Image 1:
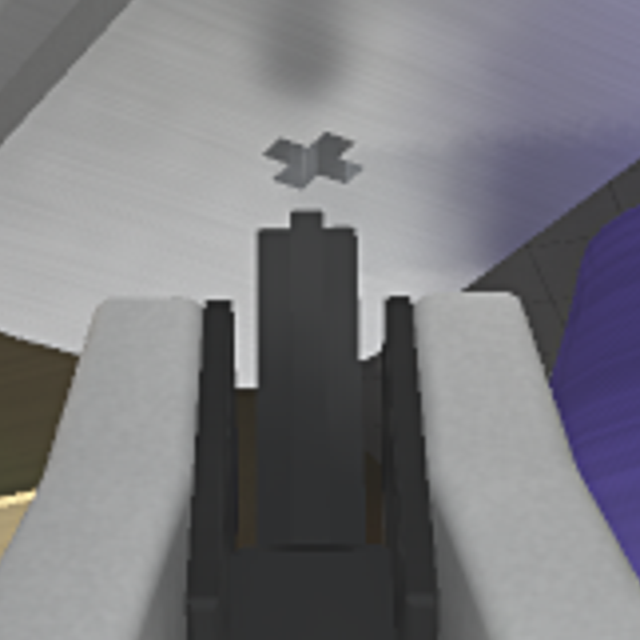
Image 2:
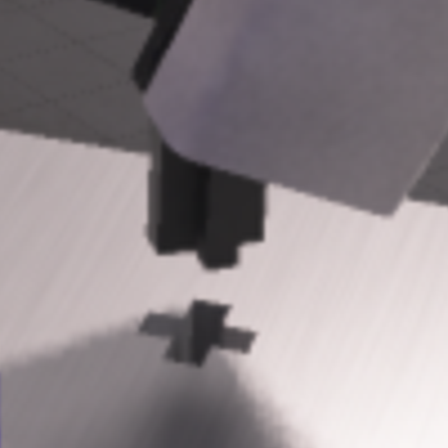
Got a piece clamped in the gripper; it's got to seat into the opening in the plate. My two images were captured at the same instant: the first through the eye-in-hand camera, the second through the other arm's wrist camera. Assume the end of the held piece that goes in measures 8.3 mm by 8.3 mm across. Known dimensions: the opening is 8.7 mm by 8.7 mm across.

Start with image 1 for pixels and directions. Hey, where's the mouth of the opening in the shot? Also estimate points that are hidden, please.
(313,161)
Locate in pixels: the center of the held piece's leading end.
(306,233)
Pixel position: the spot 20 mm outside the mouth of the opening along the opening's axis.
(317,371)
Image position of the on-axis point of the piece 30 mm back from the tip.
(311,579)
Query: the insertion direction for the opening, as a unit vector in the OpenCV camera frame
[-0.02, -0.79, 0.62]
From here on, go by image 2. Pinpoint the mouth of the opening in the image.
(197,332)
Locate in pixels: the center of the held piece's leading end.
(204,243)
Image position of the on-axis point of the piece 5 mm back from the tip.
(207,185)
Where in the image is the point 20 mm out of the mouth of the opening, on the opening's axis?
(210,97)
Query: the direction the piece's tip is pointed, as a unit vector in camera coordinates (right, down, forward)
[-0.01, 0.78, 0.63]
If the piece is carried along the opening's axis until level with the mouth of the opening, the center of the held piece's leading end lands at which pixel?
(199,326)
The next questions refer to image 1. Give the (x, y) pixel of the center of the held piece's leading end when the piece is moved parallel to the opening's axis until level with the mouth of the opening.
(305,159)
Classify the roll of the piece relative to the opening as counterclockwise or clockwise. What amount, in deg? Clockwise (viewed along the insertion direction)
counterclockwise, 32.8 degrees
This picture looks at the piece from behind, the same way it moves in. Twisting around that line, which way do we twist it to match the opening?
Clockwise.
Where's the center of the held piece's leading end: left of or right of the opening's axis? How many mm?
left, 1 mm
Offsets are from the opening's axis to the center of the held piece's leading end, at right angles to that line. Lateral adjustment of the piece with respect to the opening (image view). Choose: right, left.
Right
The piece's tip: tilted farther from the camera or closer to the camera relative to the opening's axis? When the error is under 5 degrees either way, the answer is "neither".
neither
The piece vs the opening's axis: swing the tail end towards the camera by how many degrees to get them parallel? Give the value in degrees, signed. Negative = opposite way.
-0.1
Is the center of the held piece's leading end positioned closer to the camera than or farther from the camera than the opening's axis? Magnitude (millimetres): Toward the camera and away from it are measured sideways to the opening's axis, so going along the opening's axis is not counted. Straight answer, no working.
0 mm
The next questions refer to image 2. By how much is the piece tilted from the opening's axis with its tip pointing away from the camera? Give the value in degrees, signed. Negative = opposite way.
0.0
